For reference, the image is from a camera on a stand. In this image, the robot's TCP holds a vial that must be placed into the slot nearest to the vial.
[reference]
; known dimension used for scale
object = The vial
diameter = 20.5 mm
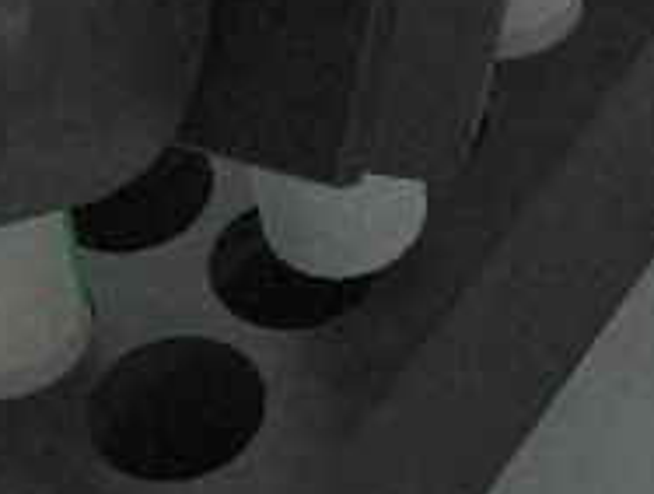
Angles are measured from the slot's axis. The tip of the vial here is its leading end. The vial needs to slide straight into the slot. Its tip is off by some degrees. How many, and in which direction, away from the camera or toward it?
3 degrees, away from the camera.
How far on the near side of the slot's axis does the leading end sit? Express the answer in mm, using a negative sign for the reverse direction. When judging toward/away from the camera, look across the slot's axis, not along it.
-2.8
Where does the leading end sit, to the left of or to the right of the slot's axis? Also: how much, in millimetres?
right, 6.9 mm
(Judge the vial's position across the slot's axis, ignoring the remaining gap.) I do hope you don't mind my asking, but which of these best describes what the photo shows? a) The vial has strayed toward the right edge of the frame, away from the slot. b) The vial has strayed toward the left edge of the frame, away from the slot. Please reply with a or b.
a
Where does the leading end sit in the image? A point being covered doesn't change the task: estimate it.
(344, 214)
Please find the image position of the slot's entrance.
(294, 260)
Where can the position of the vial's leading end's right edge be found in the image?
(418, 201)
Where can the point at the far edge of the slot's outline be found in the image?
(285, 195)
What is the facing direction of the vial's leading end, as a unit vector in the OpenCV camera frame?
[0.02, 0.68, 0.73]
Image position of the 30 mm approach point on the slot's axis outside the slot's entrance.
(270, 100)
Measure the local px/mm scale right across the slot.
8.1
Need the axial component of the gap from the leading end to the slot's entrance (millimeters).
4.0 mm
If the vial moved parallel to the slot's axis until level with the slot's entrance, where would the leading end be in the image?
(347, 235)
